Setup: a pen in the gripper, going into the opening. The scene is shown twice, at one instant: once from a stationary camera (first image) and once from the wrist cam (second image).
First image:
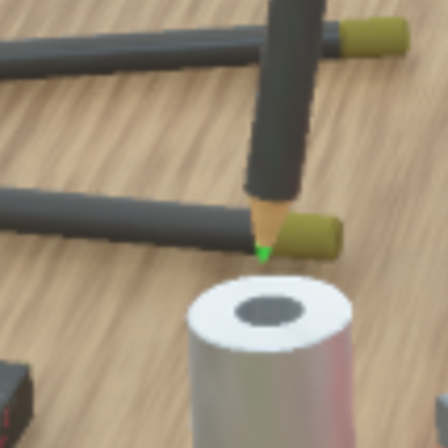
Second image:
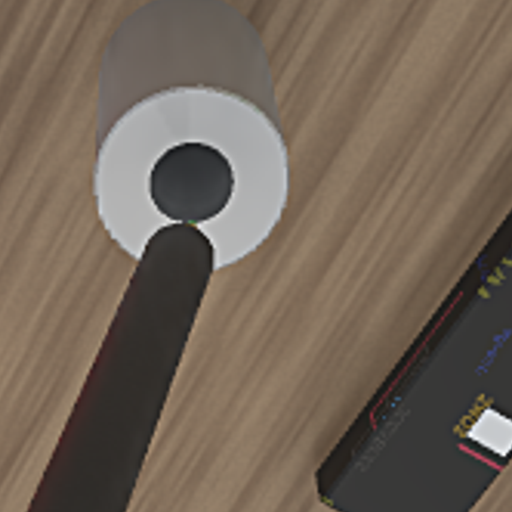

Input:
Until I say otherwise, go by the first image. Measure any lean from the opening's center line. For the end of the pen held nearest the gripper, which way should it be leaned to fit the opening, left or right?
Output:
left

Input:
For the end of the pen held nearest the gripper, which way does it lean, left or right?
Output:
right

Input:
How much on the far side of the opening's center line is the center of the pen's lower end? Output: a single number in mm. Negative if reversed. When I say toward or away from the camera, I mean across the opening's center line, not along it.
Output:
2.7

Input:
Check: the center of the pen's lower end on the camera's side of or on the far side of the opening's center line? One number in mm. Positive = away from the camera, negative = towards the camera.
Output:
2.7

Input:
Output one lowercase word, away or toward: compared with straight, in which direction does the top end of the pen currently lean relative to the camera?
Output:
away

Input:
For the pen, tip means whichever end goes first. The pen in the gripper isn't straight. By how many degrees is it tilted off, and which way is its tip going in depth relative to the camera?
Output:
3°, tip toward the camera

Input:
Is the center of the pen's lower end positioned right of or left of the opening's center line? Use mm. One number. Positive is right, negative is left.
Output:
-0.9
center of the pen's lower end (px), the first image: (261,261)
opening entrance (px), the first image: (269,310)
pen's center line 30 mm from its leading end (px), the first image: (288,70)
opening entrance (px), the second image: (191,183)
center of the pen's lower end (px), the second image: (192,224)
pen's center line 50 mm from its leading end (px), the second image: (123,396)
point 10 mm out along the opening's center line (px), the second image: (193,211)
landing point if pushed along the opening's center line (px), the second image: (191,205)
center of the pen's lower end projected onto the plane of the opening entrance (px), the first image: (263,302)

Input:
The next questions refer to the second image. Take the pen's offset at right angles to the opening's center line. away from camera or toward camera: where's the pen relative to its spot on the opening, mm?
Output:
away from camera, 2.9 mm

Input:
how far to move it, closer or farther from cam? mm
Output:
closer, 2.9 mm
